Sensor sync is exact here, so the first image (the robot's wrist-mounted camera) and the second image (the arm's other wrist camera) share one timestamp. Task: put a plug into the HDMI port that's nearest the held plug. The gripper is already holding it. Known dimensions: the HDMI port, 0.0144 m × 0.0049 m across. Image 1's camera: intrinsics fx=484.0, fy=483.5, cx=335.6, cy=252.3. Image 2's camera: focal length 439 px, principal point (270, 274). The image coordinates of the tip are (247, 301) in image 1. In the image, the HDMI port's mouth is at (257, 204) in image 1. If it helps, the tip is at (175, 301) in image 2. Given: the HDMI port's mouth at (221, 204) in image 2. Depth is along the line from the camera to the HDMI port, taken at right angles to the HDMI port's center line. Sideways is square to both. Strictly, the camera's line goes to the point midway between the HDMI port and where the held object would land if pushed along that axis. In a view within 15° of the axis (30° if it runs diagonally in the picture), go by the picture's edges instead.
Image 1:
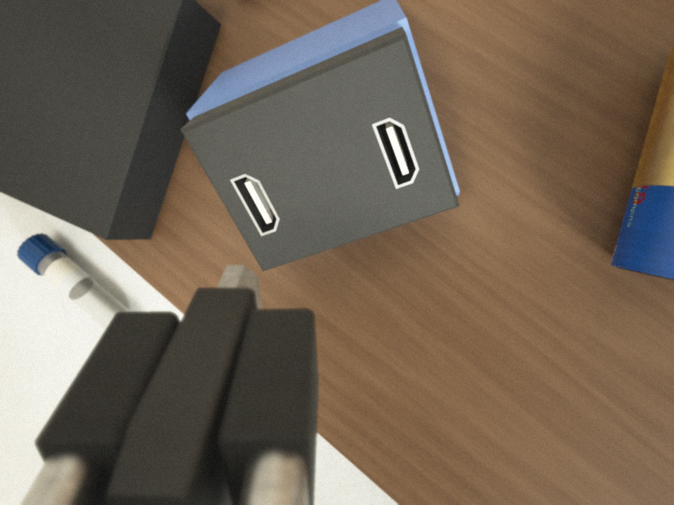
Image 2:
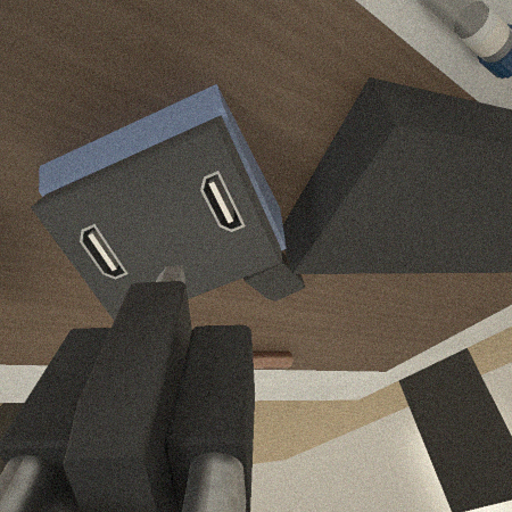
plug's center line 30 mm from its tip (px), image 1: (190, 473)
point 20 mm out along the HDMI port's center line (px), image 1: (239, 248)
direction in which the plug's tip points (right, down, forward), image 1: [0.05, -0.52, 0.85]
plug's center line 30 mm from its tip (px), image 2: (137, 448)
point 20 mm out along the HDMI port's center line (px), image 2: (216, 237)
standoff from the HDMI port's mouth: 40.1 mm
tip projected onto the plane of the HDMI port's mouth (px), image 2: (197, 214)
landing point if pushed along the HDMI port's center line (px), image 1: (283, 195)
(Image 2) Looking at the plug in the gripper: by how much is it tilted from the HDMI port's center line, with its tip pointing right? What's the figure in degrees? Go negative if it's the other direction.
0
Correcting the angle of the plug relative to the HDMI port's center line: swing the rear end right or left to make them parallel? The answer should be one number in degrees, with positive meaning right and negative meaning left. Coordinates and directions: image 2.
0
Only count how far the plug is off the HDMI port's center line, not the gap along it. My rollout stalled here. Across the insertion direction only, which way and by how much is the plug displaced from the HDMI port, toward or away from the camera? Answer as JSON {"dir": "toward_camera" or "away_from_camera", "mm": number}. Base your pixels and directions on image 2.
{"dir": "away_from_camera", "mm": 4.0}
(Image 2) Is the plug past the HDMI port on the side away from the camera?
Yes
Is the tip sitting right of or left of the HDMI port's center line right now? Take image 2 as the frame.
left
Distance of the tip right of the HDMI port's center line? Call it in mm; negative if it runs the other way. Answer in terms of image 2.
-5.2
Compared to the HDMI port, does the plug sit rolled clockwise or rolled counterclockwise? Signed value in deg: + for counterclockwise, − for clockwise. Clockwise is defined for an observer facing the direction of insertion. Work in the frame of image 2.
-21
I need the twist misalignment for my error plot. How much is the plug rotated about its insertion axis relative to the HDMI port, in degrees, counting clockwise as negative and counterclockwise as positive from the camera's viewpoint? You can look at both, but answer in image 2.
-21°
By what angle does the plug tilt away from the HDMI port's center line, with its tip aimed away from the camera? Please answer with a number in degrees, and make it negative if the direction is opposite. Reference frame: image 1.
0
